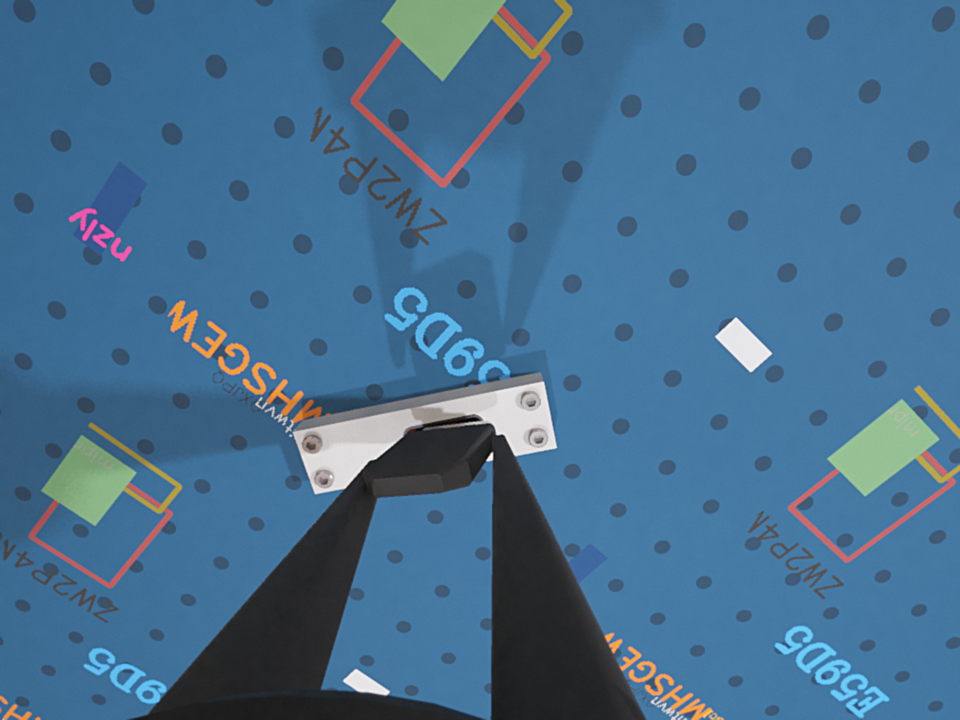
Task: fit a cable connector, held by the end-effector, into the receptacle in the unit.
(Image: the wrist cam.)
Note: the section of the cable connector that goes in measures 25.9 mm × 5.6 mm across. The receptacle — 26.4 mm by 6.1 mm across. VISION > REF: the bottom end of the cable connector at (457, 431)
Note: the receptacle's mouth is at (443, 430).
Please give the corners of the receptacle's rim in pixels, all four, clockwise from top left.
(404, 430), (479, 415), (483, 431), (409, 445)

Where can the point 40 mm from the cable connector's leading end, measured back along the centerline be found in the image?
(409, 482)

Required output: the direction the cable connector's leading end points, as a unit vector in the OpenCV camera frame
[0.27, -0.20, 0.94]

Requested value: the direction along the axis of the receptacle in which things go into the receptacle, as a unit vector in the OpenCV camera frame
[0.01, -0.30, 0.95]

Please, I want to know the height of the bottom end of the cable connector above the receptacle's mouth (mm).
5 mm

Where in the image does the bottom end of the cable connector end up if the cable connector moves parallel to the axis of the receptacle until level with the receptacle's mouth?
(458, 425)

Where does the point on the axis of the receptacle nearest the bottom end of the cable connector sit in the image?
(442, 437)

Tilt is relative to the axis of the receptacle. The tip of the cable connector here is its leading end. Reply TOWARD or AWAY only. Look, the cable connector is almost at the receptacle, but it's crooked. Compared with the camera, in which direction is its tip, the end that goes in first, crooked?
AWAY

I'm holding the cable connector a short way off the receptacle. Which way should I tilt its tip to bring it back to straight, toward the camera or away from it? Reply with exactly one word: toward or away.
toward

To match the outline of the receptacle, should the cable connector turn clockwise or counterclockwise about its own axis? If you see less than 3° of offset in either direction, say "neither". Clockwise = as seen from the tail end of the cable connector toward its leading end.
neither

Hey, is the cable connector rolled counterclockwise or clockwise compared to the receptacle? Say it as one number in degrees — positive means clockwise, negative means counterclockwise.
0

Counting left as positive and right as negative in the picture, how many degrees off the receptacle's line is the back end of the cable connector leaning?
16°

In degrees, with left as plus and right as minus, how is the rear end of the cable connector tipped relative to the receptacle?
+16°

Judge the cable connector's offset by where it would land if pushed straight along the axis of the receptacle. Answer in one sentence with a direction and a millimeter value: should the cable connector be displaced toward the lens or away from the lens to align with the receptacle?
It should be displaced 3 mm away from the lens.

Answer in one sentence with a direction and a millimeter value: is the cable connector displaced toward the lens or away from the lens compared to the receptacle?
It is displaced 3 mm toward the lens.
